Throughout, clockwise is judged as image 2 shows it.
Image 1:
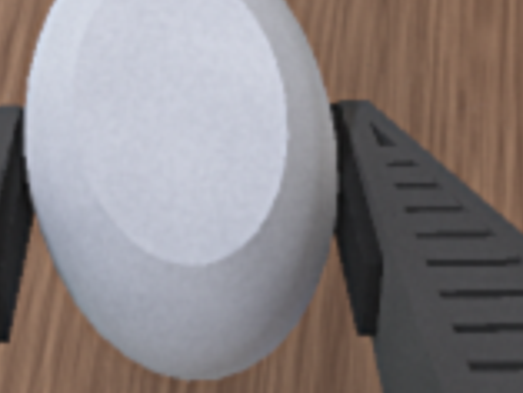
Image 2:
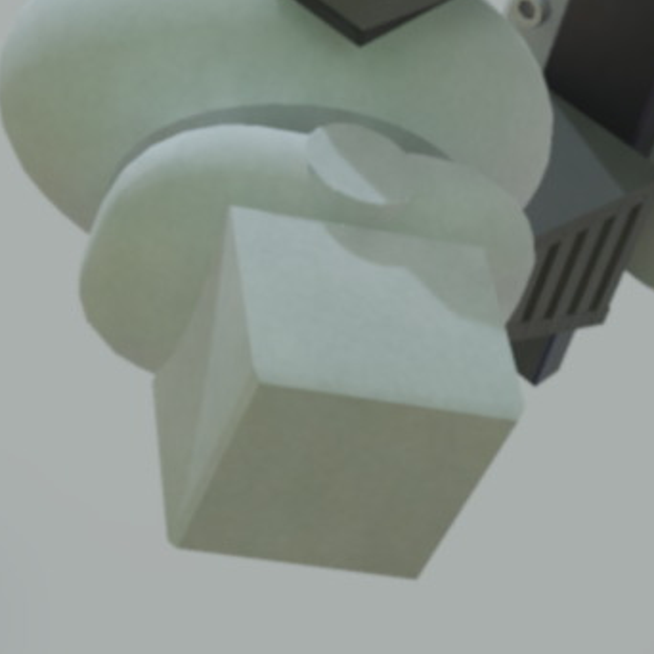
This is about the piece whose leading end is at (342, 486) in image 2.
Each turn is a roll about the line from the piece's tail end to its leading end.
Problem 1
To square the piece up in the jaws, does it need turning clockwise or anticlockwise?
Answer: anticlockwise
